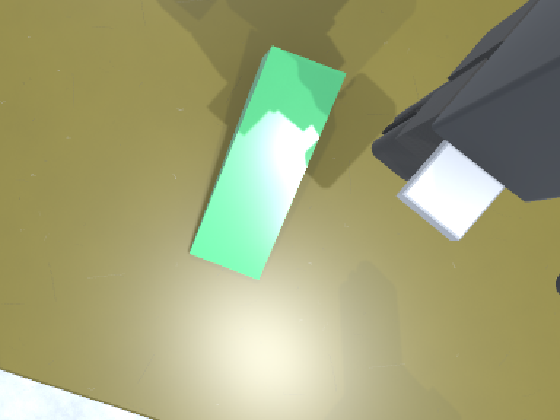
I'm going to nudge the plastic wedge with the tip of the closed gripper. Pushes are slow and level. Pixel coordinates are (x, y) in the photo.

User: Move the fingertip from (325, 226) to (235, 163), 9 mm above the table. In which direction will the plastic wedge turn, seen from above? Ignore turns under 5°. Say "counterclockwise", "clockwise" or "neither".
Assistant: clockwise
